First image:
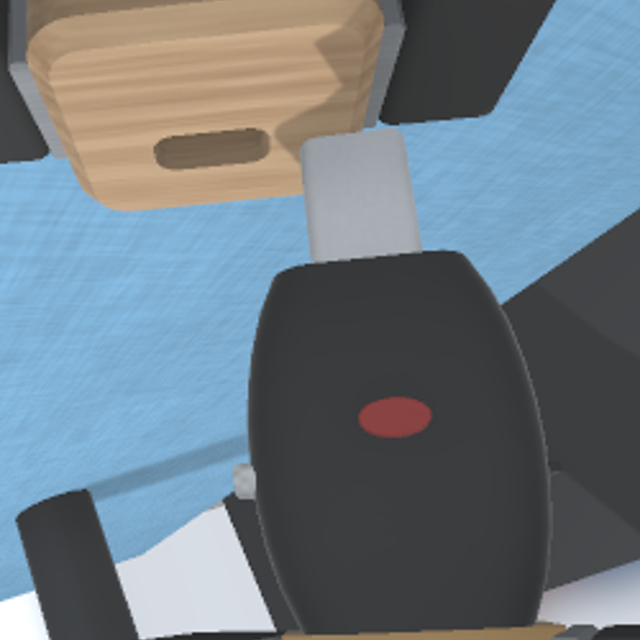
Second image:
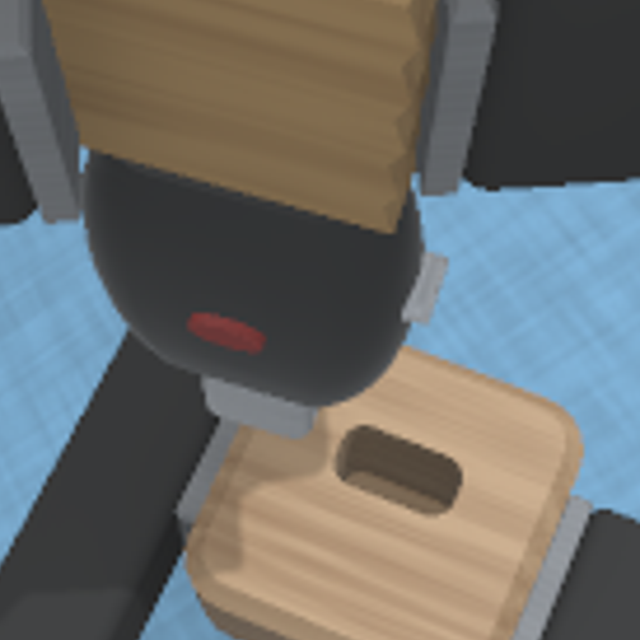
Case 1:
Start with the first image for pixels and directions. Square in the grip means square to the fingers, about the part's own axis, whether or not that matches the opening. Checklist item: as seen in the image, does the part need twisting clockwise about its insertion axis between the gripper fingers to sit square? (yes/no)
No
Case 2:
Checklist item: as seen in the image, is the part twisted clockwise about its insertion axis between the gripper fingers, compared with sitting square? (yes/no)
Yes
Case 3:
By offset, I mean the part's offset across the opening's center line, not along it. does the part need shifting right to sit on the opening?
no
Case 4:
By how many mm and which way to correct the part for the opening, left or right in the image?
14.2 mm left
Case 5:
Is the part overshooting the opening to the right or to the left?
right
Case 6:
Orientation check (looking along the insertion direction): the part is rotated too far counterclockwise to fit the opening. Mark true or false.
True
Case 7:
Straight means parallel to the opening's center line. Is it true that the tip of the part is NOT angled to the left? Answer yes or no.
yes
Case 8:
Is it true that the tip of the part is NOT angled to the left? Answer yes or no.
yes
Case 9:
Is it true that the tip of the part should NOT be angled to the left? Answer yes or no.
no
